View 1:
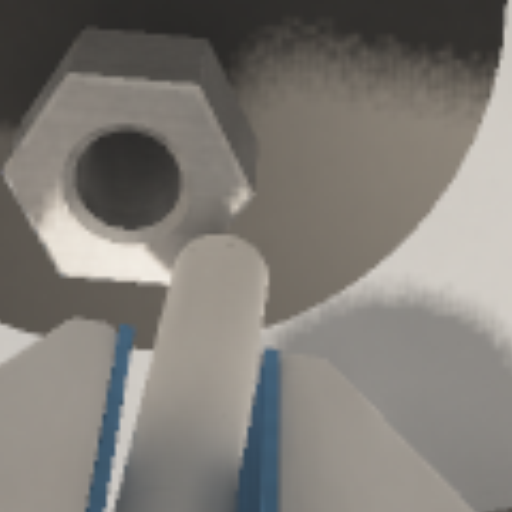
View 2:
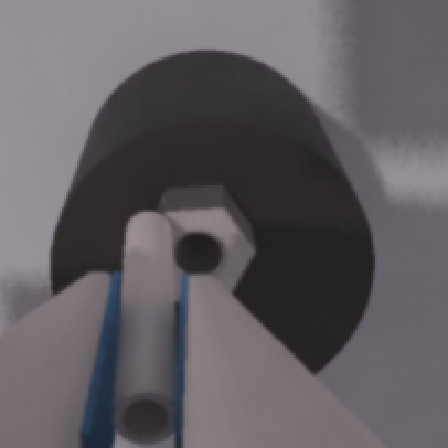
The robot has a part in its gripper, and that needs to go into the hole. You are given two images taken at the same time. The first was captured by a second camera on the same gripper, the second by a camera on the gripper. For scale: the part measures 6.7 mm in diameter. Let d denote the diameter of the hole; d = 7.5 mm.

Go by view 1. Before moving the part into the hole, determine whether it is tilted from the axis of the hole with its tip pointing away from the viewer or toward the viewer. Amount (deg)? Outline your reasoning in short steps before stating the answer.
If it were straight, the part would be seen about 26° from end-on
It's seen about 27° from end-on
Its rear end leans 27 - 26 = 1° away from the viewer, so its tip points toward the viewer
Answer: Toward, 1°
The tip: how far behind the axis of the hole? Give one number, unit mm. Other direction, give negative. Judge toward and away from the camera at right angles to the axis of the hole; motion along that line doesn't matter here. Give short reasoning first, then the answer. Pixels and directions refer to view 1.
View 1: tip at x=220, y=277, hole at x=127, y=185
View 2: tip at x=148, y=232, hole at x=198, y=257
Let g be the gap along the axis, d the offset away from view 1's camera, and s the offset to the right in view 1
s ≈ 7.4 mm
In view 1 it looks 4.6 mm out along the axis: 0.4 g + 0.91 d - 0.07 s = 4.6
In view 2 it looks -3.9 mm out along the axis: 0.44 g - 0.9 d - 0.04 s = -3.9
Solving: g = 1.7 mm, d = 4.9 mm
Answer: 4.9
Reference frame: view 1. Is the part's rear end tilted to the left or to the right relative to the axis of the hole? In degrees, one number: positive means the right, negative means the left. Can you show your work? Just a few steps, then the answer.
Tip at x=220, y=277
20 mm back along its center line: x=191, y=428
If it were straight, that would be at x=204, y=425
The difference has a component of 11.8 px to the left
At about 16.85 px/mm, that's 11.8 / 16.85 = 0.7 mm
Its rear end leans asin(0.7 / 20) = 2° that way, so its tip points to the right
Answer: -2
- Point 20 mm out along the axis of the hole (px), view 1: x=94, y=319
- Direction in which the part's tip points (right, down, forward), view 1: [0.07, -0.48, 0.87]
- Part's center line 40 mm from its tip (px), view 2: x=146, y=387
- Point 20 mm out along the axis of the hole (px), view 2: x=200, y=325
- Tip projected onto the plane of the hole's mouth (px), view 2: x=149, y=227
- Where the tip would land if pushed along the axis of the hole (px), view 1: x=221, y=266
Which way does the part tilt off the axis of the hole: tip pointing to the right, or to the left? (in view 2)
Left
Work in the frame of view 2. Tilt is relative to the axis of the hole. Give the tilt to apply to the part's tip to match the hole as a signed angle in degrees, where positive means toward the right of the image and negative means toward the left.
+2°
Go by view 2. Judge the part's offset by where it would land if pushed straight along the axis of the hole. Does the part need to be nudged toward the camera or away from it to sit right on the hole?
Away from it
